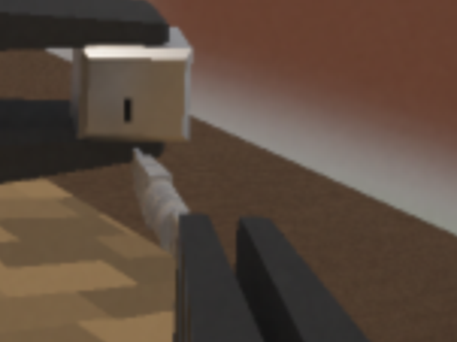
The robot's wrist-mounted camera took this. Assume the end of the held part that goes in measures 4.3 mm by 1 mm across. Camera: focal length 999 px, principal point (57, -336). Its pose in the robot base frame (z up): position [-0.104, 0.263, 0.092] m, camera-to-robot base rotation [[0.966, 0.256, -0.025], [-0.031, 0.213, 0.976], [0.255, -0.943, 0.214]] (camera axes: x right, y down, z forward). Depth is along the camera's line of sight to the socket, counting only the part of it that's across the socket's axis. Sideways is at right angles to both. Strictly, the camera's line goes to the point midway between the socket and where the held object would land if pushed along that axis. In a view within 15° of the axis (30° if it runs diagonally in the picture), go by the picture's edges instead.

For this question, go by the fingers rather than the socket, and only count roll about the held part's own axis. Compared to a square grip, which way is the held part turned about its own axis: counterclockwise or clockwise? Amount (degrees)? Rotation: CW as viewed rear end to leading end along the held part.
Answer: Can't tell exactly from this view: somewhere between 26° clockwise and 7° counterclockwise. A closer look or another angle would help.
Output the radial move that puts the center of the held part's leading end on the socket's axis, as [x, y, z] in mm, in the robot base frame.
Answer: [-1.2, -0.8, 5.2]
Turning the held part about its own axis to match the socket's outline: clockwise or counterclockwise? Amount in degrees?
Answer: Hard to tell from this view: somewhere between 9° clockwise and 24° counterclockwise. I'd look again from closer, or from another side.
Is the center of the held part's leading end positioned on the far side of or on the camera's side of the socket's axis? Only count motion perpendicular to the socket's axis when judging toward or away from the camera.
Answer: far side
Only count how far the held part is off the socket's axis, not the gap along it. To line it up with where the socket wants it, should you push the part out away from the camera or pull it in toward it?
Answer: Pull in
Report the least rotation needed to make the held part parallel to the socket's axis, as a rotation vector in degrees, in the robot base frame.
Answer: [2, 1, -5]
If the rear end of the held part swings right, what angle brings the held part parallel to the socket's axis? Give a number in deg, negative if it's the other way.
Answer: -5
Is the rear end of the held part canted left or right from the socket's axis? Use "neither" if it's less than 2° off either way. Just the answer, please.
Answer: right
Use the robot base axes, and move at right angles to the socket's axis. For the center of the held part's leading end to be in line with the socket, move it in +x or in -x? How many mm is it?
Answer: 1 mm -x
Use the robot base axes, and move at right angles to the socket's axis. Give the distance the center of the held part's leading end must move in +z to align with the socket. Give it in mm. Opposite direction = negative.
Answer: 5
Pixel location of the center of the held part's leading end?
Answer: (134, 159)
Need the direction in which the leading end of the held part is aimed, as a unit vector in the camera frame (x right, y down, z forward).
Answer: [-0.18, 0.06, 0.98]
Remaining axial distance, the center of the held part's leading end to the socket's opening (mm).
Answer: 10 mm
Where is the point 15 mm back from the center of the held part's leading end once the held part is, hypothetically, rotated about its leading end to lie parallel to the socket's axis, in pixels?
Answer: (149, 196)
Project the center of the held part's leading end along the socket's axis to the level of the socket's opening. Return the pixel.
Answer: (126, 138)
